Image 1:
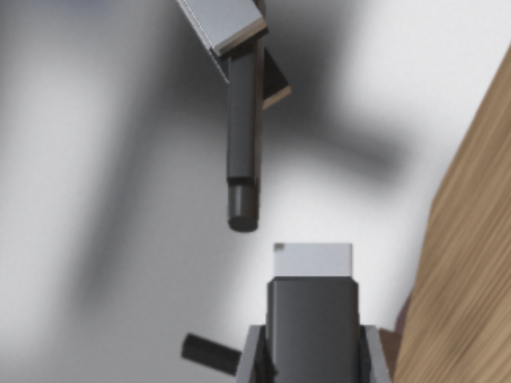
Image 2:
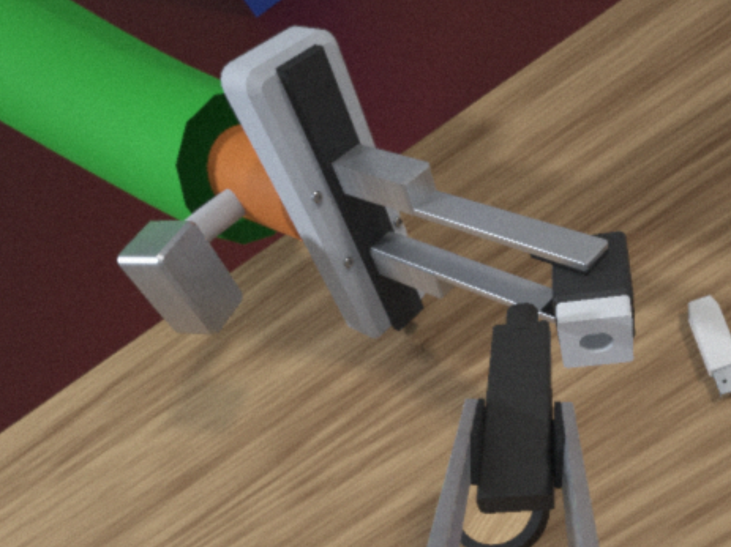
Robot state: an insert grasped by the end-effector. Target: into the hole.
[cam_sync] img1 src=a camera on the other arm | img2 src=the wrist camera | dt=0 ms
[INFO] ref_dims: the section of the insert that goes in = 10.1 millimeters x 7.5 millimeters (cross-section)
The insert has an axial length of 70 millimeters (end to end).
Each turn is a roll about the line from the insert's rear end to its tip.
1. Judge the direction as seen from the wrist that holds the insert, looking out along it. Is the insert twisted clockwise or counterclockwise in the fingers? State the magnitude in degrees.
counterclockwise, 10.4 degrees
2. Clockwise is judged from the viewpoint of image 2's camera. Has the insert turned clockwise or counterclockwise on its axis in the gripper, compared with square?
counterclockwise
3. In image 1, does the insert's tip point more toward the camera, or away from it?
toward
